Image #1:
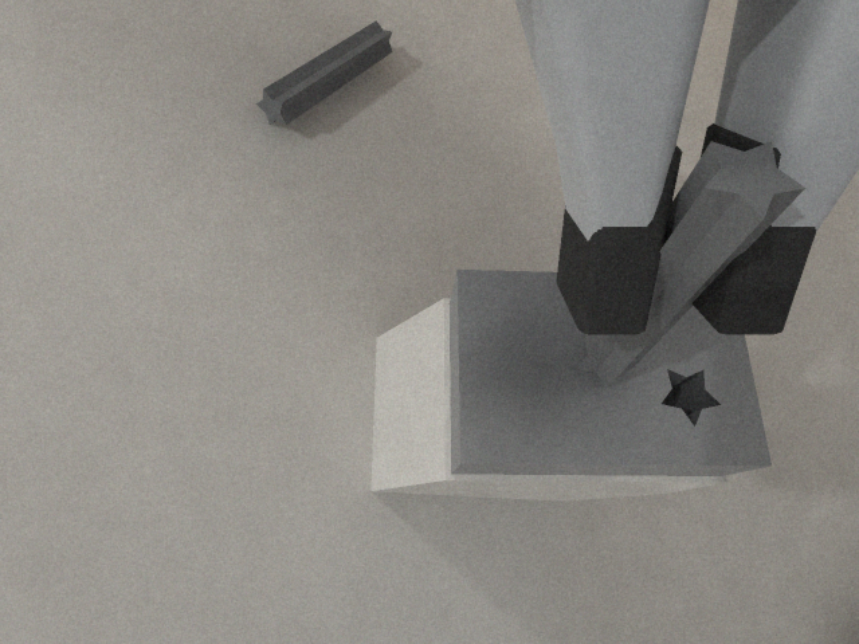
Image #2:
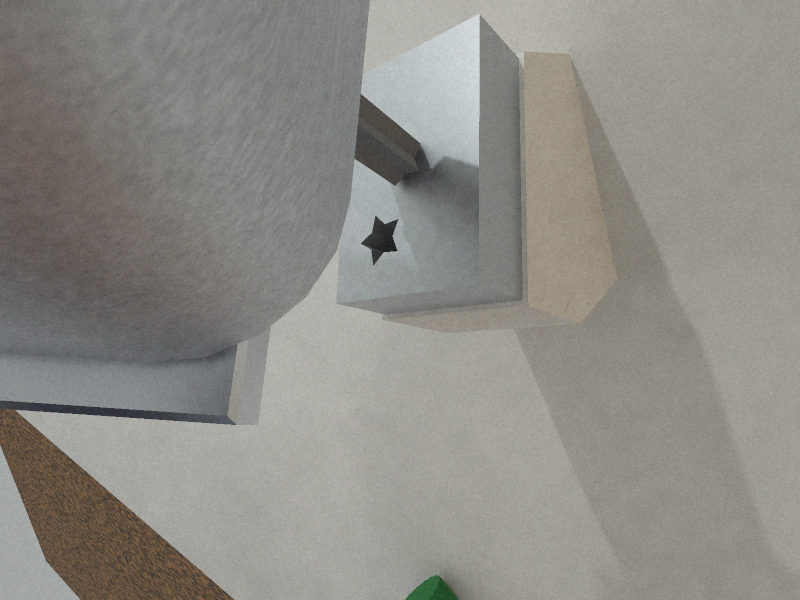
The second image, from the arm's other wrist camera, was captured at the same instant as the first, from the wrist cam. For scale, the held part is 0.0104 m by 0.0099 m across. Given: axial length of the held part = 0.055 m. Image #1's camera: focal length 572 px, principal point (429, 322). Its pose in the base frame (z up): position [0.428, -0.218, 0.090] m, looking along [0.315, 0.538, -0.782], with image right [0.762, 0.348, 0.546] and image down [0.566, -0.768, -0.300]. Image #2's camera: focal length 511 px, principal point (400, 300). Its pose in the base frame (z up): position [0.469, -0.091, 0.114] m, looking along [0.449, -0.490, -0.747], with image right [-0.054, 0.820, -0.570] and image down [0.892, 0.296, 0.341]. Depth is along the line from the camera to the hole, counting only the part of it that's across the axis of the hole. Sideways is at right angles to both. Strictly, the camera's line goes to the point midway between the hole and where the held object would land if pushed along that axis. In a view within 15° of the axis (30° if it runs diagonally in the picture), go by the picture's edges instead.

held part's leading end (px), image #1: (603, 360)
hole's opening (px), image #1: (689, 394)
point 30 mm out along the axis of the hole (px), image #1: (793, 342)
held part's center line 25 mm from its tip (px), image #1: (649, 302)
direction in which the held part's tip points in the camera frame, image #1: [0.00, 0.41, 0.91]
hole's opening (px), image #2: (380, 238)
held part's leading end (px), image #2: (403, 162)
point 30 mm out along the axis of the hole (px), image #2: (266, 194)
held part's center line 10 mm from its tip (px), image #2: (374, 140)
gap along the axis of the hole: 0.6 mm
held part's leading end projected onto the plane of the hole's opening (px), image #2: (404, 163)
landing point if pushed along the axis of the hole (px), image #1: (602, 361)
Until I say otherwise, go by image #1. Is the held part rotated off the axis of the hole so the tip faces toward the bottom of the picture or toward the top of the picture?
down
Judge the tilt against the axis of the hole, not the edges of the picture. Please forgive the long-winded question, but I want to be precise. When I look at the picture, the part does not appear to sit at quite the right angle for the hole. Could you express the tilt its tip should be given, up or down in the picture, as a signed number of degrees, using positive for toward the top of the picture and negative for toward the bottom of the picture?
+3°
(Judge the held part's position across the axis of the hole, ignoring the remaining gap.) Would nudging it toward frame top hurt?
Yes
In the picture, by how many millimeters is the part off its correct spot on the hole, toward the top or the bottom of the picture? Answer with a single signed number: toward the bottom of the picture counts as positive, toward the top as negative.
-6.3 mm
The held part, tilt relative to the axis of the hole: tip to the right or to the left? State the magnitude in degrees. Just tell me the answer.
3° right
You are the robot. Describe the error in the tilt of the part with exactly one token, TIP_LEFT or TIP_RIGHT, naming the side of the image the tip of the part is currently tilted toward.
TIP_RIGHT
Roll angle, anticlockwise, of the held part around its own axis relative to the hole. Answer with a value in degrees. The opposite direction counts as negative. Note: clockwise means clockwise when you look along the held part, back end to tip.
0
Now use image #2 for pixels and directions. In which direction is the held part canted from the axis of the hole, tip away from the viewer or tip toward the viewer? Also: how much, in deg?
1° away
